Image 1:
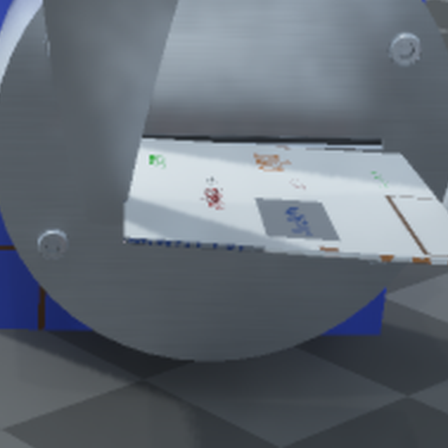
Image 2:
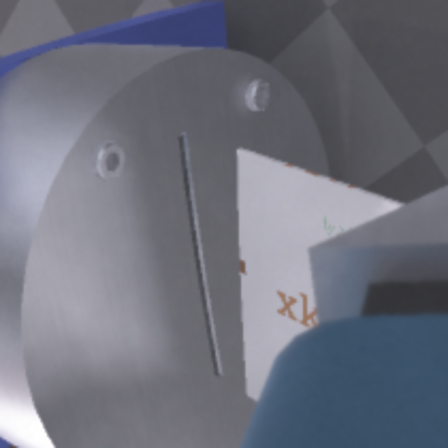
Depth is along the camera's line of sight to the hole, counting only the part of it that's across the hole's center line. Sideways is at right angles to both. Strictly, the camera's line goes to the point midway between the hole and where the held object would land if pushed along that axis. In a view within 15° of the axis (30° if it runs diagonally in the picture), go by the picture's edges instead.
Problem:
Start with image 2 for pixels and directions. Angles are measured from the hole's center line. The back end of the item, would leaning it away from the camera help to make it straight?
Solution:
Yes
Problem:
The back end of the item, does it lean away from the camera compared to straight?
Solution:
No
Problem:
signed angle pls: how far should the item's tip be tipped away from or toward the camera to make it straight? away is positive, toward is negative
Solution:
-3°
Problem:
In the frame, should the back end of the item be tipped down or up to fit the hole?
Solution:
up
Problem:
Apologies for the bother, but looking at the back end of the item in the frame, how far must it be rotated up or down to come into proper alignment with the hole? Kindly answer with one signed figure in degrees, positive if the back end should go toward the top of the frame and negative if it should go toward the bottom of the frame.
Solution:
+8°
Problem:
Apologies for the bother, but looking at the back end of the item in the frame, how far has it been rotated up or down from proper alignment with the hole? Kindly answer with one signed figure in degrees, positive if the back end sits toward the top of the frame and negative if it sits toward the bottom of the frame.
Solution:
-8°
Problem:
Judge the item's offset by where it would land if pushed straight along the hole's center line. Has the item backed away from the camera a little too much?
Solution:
No
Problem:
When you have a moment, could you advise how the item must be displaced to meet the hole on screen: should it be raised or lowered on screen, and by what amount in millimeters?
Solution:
Raised, 1.2 mm
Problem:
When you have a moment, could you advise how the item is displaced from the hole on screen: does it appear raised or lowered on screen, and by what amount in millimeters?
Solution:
Lowered, 1.2 mm
